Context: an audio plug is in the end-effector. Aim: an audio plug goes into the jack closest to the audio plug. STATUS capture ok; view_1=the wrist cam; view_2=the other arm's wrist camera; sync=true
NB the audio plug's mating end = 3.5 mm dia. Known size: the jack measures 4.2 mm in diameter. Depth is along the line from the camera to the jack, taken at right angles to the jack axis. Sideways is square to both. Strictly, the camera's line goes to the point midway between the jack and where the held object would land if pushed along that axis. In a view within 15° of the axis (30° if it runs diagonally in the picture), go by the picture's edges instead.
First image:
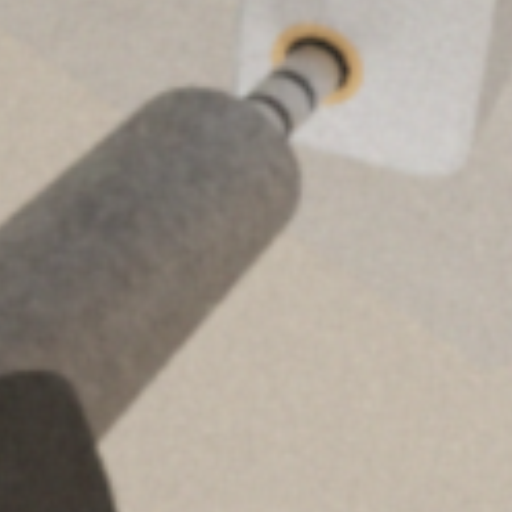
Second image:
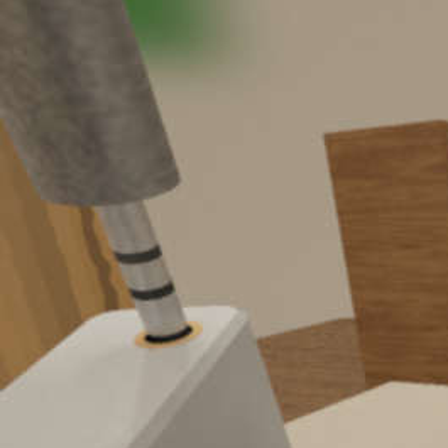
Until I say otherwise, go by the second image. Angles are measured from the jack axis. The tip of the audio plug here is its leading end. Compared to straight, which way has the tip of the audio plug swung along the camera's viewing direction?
Away from the camera
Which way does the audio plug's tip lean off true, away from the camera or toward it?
Away
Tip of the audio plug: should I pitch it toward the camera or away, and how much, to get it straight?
Toward, 5°
